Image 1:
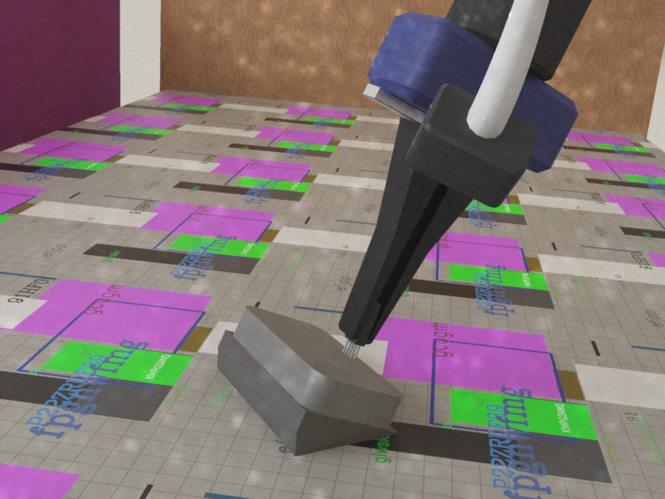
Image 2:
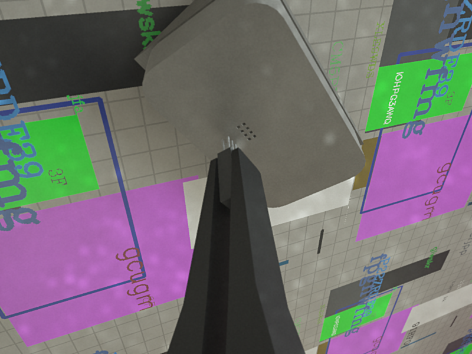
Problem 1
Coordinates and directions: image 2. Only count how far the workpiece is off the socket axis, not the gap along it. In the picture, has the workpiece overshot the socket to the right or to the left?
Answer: It has overshot to the left.
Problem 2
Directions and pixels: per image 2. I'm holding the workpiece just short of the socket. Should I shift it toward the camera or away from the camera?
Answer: I should shift it toward the camera.
